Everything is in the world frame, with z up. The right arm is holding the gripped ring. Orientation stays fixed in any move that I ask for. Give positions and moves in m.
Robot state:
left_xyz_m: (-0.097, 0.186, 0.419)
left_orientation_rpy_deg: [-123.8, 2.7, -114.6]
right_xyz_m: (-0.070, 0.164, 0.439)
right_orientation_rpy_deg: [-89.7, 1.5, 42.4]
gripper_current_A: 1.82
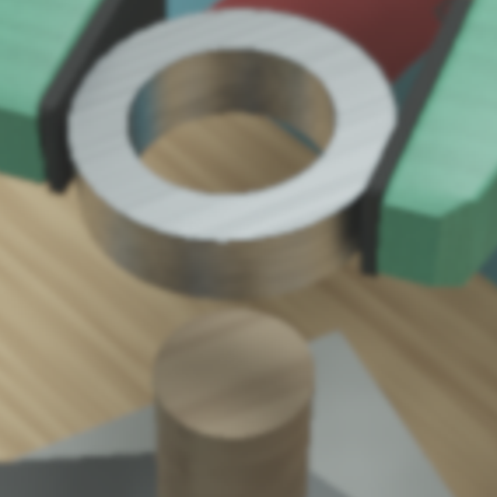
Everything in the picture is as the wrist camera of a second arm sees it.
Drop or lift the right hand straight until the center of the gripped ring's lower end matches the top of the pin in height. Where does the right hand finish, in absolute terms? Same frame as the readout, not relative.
(-0.070, 0.164, 0.416)

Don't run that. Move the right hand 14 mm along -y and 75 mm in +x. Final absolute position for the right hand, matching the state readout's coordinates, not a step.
(0.005, 0.150, 0.439)
